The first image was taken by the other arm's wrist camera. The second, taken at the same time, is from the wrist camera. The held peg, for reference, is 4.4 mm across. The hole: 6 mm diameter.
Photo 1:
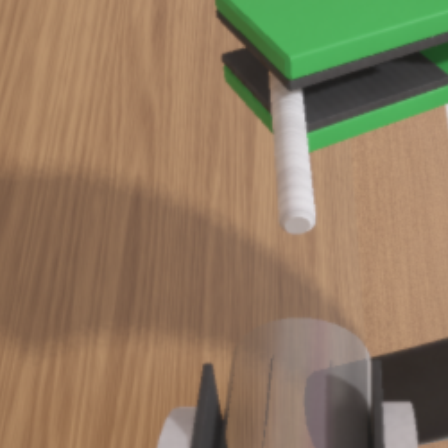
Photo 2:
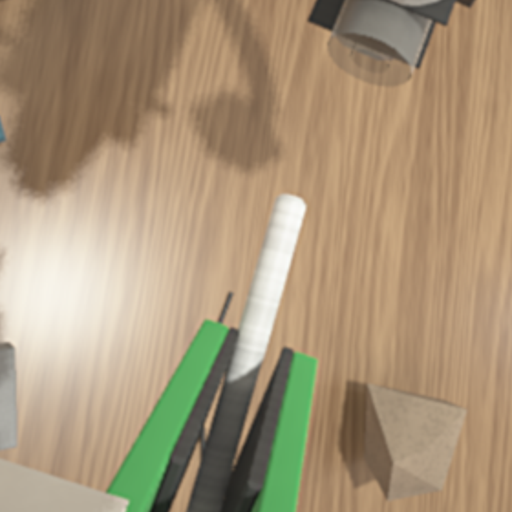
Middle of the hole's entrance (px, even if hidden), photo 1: (301, 364)
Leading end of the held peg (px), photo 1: (297, 225)
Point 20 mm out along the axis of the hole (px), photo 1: (309, 225)
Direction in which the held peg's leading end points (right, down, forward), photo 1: [0.13, 0.71, -0.69]
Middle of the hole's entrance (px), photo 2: (369, 61)
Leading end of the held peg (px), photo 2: (292, 197)
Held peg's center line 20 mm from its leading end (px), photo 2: (252, 336)
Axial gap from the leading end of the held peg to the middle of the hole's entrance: 23.5 mm
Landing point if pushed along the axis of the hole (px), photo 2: (347, 58)
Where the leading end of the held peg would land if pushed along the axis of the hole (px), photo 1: (286, 385)
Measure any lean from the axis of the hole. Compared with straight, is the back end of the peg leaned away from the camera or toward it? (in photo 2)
Away from the camera
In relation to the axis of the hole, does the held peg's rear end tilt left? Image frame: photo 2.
No
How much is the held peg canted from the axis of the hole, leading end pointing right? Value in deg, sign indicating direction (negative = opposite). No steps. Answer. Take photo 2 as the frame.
-6
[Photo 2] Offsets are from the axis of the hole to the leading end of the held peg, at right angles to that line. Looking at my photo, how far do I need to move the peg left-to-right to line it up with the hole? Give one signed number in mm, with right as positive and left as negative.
+3.2 mm
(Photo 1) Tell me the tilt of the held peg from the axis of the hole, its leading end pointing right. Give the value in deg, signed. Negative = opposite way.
7
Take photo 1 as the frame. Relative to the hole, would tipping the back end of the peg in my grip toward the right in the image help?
Yes
